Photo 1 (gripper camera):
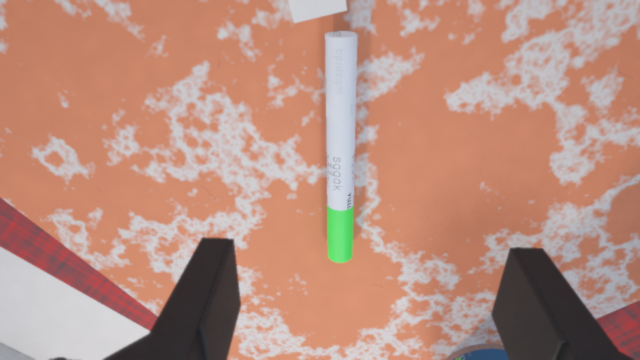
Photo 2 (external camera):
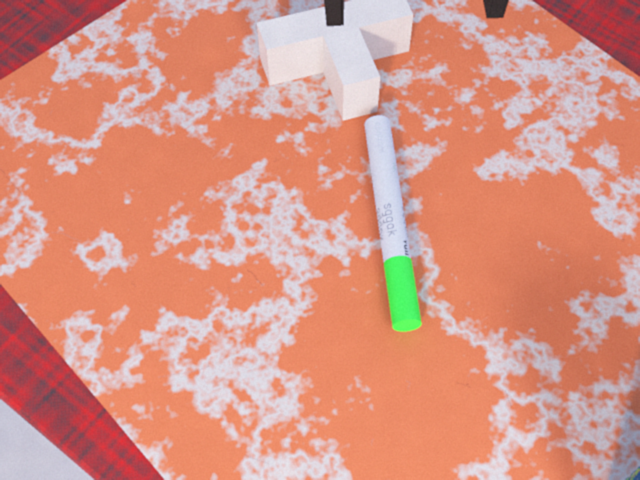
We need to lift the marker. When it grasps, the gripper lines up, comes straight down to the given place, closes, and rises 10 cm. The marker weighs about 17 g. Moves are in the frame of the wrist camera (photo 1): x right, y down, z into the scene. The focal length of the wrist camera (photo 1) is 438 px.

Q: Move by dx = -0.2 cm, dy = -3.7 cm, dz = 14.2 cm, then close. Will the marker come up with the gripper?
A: Yes

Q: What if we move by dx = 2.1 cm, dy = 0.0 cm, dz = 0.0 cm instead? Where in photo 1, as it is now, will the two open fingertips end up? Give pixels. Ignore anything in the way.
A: (319, 273) and (582, 282)

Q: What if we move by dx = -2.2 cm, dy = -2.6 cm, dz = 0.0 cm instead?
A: (154, 172) and (415, 179)
